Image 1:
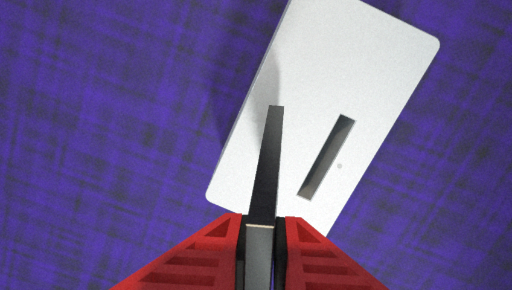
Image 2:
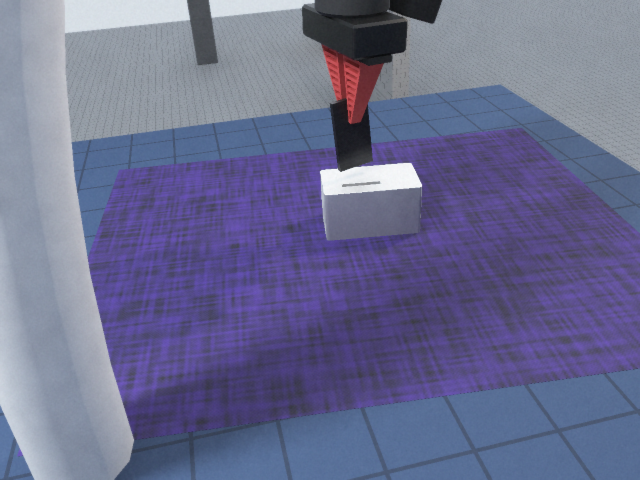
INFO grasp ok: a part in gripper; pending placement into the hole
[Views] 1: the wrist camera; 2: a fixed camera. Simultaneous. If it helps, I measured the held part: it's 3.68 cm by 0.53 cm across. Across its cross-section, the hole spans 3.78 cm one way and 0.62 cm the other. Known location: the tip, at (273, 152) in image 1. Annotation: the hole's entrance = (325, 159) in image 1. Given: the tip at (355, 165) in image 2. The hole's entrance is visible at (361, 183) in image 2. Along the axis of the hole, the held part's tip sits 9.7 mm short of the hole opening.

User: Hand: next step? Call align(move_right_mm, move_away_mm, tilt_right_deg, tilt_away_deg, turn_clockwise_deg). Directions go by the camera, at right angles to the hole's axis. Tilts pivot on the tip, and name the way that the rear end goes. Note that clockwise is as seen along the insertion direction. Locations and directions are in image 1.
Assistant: align(18.9, 9.2, 3, -4, 22)
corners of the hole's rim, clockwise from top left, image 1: (340, 114), (355, 121), (310, 200), (296, 195)
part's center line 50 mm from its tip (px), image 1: (263, 238)
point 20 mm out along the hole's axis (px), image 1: (331, 181)
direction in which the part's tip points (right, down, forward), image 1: [0.09, -0.41, 0.91]
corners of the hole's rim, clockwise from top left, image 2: (341, 183), (379, 180), (380, 183), (342, 186)
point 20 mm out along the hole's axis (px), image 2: (360, 165)
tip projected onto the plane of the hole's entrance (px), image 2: (355, 174)
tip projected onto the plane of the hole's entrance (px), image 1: (274, 143)
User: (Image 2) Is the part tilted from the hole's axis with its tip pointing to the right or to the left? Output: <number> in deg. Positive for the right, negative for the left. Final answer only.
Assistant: 4.5
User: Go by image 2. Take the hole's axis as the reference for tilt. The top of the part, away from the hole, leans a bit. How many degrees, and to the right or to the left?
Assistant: 4.5° to the left
